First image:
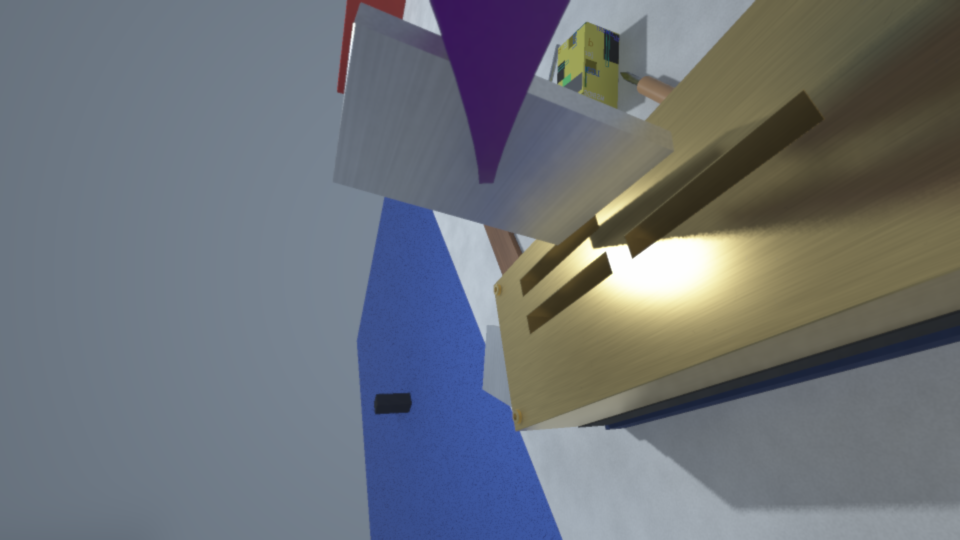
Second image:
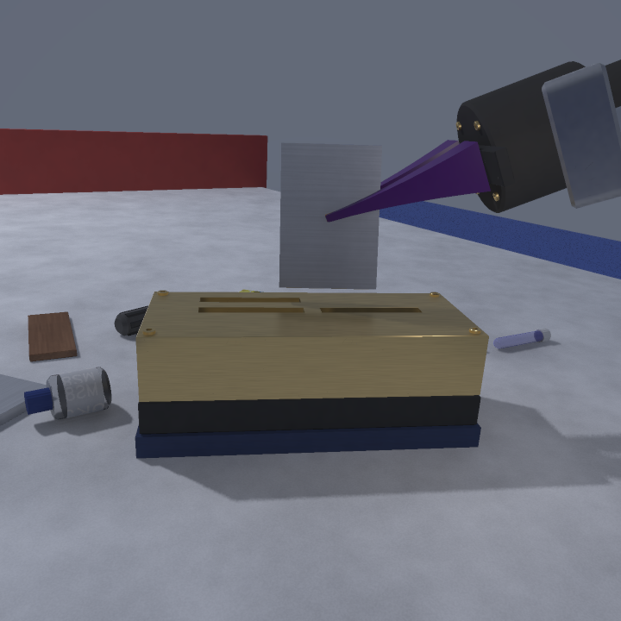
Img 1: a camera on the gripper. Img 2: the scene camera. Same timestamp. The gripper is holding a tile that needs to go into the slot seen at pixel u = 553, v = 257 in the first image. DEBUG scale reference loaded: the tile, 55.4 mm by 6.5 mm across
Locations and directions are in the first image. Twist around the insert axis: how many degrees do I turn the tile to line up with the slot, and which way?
5.9°, counterclockwise
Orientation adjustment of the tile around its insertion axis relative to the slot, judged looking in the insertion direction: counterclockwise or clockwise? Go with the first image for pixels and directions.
counterclockwise
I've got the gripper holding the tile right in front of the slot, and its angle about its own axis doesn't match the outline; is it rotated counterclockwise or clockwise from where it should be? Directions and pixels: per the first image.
It's rotated 5.9° clockwise from where it should be.
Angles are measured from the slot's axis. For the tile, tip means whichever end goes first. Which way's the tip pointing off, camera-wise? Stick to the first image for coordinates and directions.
Toward the camera.
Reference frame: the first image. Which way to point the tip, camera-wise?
Away from the camera.
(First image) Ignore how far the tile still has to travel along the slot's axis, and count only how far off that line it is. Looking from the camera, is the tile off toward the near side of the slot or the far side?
Near side
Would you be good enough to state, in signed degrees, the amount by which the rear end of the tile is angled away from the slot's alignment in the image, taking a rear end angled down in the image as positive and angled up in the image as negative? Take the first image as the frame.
-7.6°
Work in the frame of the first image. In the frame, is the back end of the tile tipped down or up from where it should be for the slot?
up
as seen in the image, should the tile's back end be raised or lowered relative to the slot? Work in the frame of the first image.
it should be lowered.
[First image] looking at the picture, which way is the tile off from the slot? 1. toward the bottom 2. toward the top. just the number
2
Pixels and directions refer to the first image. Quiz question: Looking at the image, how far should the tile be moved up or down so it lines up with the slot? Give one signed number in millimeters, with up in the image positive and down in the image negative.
-23 mm
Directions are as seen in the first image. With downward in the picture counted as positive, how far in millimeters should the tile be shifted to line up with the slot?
+23 mm
